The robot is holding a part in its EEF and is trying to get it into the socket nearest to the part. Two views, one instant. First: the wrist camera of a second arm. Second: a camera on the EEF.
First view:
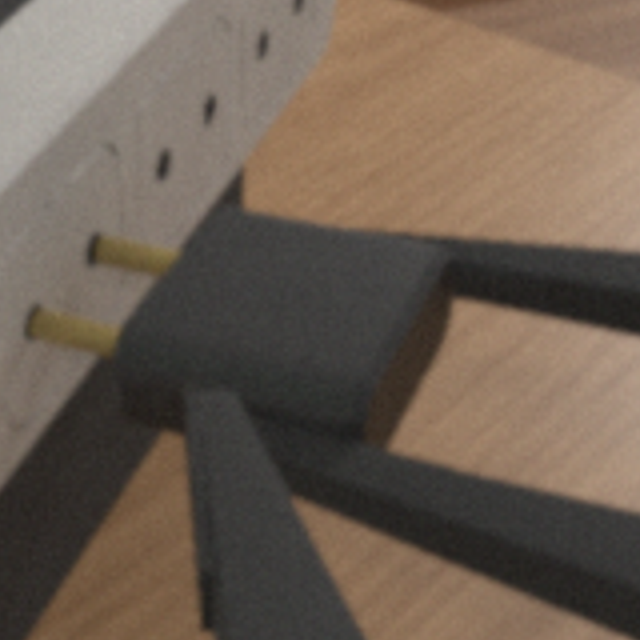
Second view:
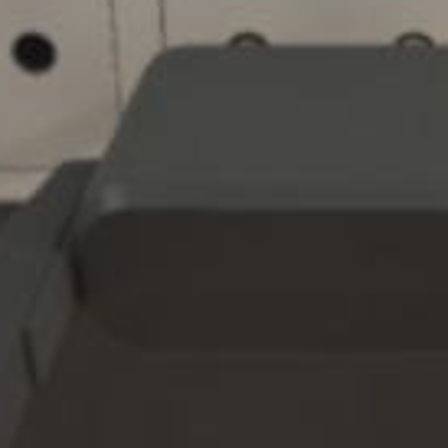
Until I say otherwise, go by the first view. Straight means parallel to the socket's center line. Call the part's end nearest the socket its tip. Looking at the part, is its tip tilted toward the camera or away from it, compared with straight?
away
